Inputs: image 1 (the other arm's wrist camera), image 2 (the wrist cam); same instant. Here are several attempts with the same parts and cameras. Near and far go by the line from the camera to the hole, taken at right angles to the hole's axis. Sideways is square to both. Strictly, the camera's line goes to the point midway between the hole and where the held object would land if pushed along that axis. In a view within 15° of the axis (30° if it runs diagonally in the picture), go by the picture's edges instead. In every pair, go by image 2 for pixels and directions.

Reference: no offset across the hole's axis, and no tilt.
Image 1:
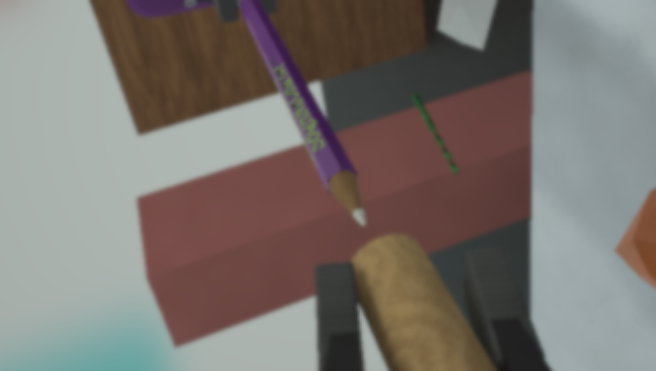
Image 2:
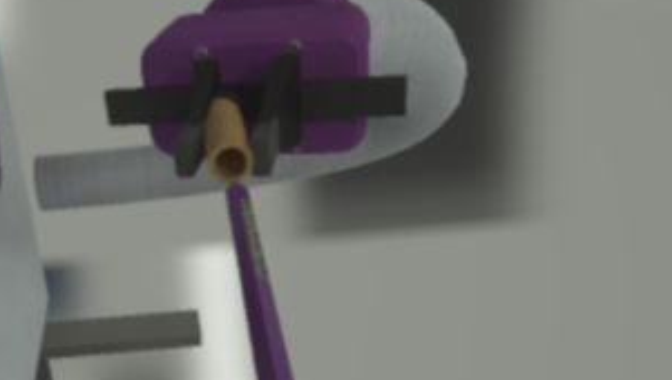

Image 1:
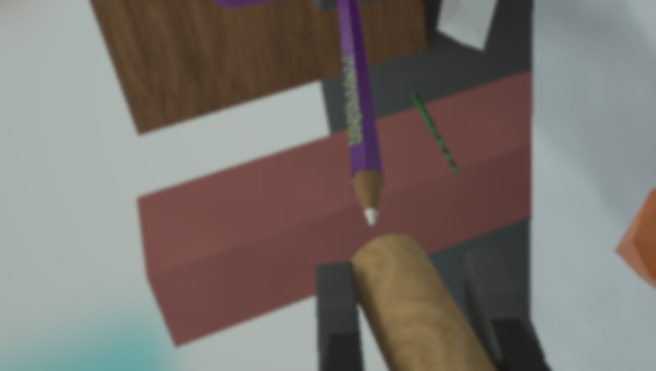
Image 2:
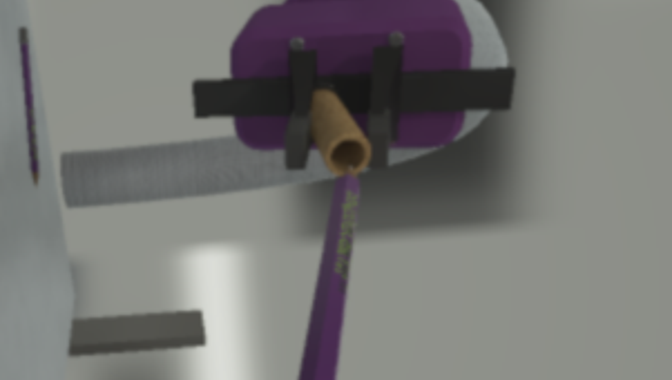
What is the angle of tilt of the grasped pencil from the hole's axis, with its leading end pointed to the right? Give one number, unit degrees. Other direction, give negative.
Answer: 14
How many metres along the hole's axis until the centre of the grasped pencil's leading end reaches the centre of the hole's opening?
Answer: 0.0094 m

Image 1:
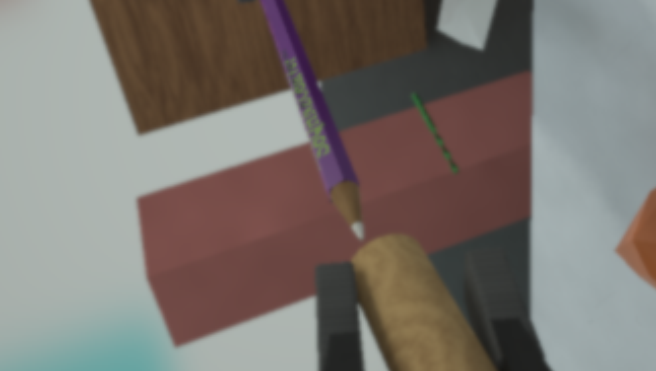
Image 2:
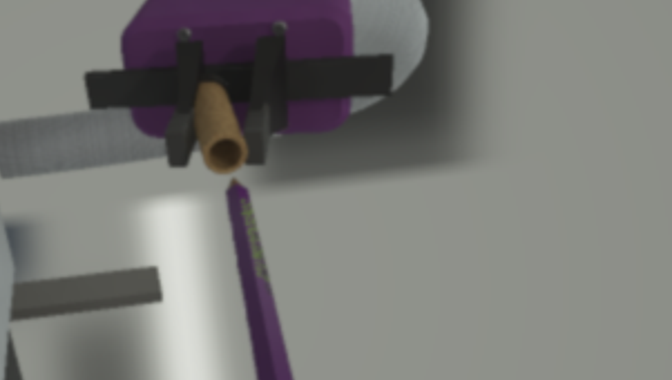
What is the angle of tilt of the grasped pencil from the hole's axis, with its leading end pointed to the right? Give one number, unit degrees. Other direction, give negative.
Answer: 3
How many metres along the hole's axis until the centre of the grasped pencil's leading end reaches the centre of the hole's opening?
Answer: 0.0100 m

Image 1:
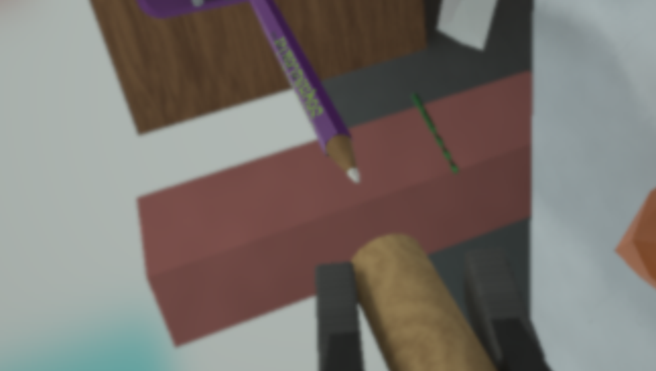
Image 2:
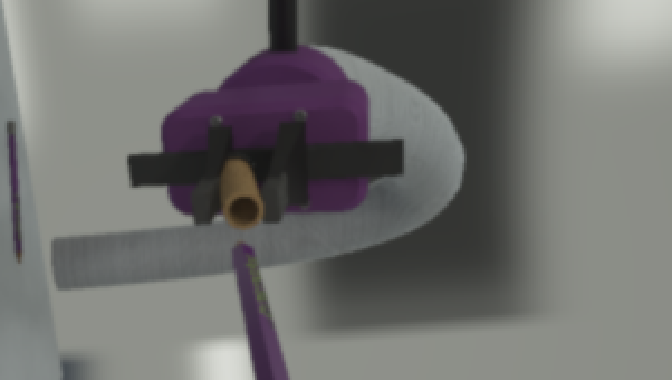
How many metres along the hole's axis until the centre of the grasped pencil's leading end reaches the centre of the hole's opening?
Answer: 0.0241 m

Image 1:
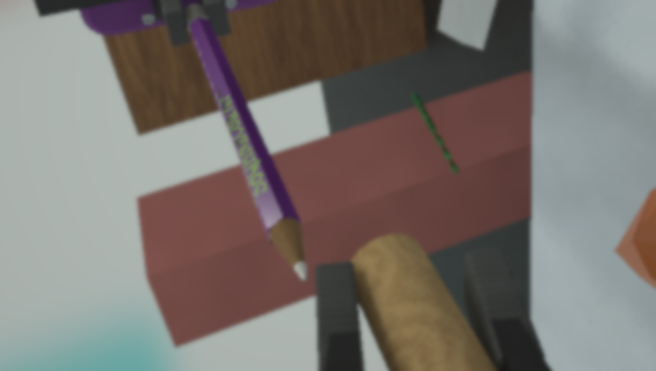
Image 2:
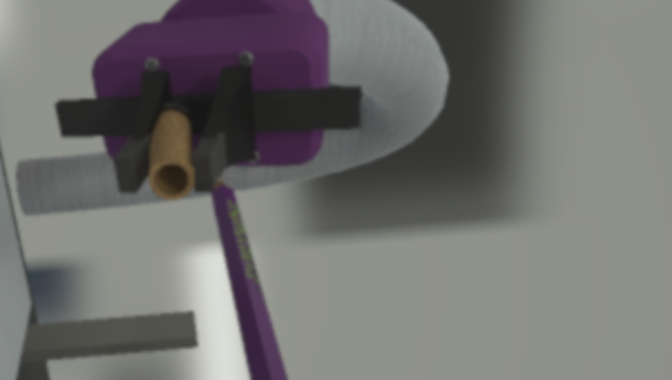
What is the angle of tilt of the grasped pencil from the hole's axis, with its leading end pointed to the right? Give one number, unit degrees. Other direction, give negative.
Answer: -2
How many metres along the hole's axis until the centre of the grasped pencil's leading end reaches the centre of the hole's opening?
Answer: 0.0020 m

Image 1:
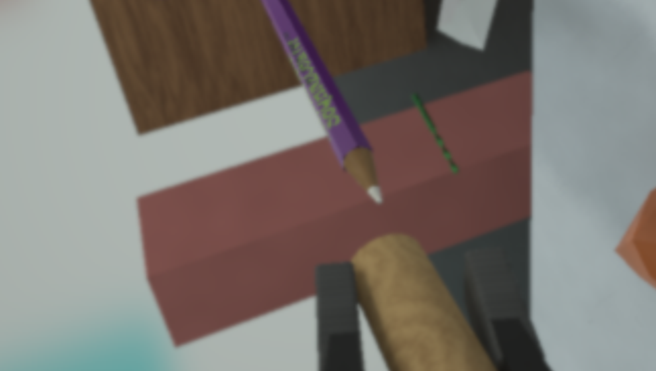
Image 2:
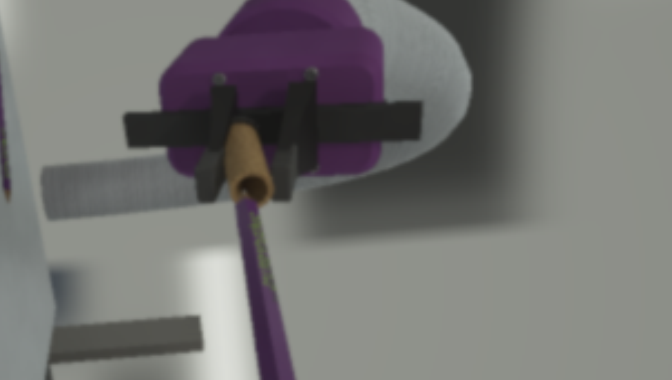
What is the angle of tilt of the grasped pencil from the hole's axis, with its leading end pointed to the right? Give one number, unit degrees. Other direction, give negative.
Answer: 1
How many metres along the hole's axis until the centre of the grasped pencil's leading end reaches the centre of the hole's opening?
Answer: 0.0104 m
